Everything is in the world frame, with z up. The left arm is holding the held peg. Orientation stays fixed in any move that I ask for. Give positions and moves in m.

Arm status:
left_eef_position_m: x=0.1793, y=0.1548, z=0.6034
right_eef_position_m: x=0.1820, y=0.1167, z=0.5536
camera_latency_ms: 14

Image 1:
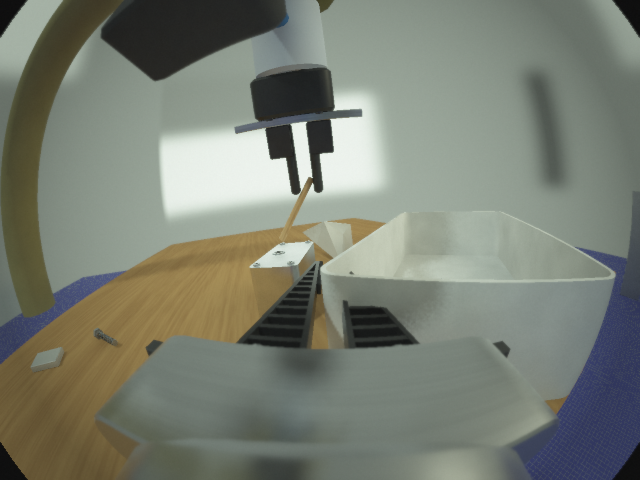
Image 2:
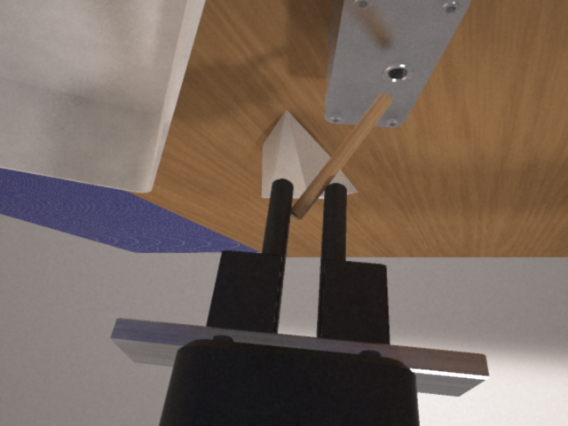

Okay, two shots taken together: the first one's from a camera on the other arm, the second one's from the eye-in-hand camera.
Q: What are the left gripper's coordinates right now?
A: x=0.1793, y=0.1548, z=0.6034
